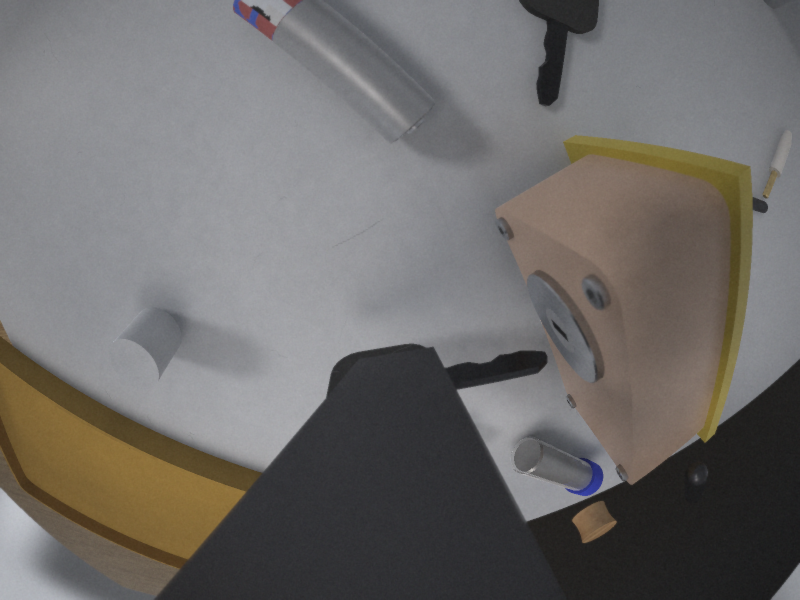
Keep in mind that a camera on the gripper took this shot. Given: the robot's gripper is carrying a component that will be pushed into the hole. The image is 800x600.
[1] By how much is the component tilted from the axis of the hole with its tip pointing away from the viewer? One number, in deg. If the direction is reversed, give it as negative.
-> 8

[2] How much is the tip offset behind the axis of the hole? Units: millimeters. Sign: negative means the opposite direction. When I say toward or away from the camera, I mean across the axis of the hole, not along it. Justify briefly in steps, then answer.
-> Tip at (546, 357), hole at (559, 330)
Gap along the axis ≈ 6.7 mm
Pushed straight in, it lands at (569, 342)
Its miss has a component of 2.3 px toward the viewer
Scale that way ≈ 0.96 px/mm
Offset = 2.3 / 0.96 = 2.4 mm
Answer: -2.4

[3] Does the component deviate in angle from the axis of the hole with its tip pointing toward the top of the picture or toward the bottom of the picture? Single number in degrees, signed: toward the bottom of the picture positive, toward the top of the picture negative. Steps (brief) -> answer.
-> Tip at (546, 357)
20 mm back along its center line: (461, 374)
If it were straight, that would be at (471, 402)
The difference has a component of 28.5 px toward the top of the picture
At about 4.32 px/mm, that's 28.5 / 4.32 = 6.6 mm
Its back end leans asin(6.6 / 20) = 19° that way, so its tip points toward the bottom of the picture
Answer: 19
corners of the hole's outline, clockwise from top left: (551, 318), (566, 334), (568, 342), (554, 326)
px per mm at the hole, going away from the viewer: 0.9
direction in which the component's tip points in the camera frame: [0.98, -0.18, -0.10]
